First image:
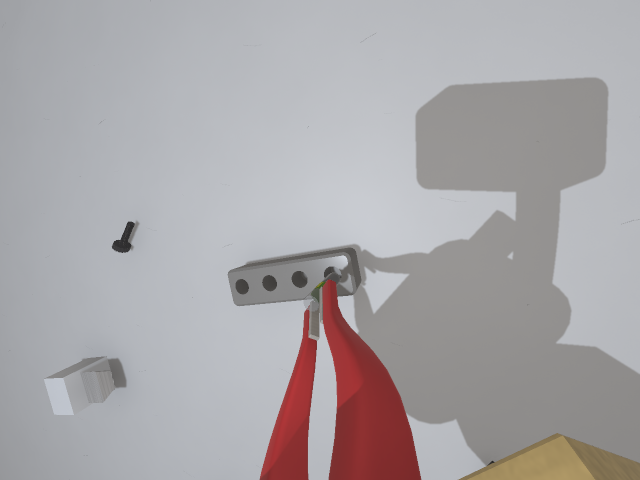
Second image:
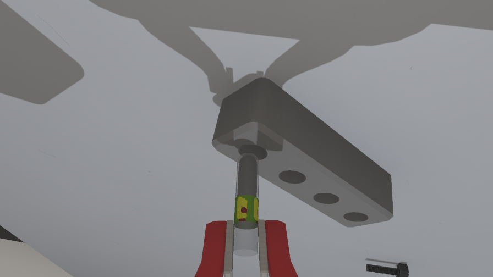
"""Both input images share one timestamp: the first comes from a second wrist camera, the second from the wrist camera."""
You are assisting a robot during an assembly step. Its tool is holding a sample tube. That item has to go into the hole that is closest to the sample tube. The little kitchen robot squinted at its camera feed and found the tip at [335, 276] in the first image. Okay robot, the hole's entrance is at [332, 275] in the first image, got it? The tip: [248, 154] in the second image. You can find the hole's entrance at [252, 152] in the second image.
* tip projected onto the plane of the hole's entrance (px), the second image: [249, 148]
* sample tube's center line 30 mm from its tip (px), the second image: [245, 228]
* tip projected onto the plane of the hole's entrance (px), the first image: [336, 275]
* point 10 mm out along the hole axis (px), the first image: [328, 279]
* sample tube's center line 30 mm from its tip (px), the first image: [317, 296]
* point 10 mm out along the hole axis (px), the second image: [248, 174]

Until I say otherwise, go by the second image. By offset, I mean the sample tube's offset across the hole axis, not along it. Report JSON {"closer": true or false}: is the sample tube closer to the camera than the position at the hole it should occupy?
{"closer": true}

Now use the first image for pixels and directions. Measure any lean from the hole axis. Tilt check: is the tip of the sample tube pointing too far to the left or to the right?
right

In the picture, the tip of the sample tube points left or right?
right
